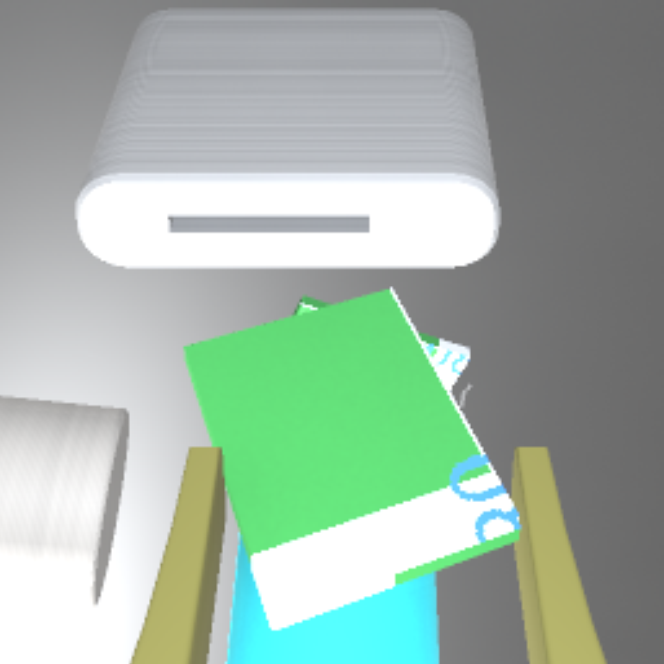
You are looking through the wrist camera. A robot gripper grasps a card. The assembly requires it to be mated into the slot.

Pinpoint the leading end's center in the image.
(290, 322)
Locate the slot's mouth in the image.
(269, 224)
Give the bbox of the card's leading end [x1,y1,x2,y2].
[183, 286, 391, 359]
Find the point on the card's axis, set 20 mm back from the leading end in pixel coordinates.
(354, 467)
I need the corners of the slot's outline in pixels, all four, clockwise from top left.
(168, 215), (369, 215), (369, 232), (169, 232)
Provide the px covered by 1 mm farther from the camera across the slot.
6.4
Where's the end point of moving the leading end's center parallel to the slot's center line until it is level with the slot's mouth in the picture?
(298, 228)
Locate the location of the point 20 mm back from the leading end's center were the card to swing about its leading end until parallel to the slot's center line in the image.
(278, 476)
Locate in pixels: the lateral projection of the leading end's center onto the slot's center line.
(258, 318)
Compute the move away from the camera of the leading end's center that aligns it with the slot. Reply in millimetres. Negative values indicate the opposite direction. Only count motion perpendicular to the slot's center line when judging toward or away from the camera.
-0.2
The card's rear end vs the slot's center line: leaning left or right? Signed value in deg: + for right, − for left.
21.3
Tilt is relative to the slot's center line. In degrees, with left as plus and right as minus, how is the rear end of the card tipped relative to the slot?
-21.3°
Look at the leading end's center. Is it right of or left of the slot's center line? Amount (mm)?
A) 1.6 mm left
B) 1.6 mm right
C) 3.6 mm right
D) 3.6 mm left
C
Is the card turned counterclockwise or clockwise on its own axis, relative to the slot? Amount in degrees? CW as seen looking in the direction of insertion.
0.0°
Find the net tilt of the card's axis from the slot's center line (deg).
21.3
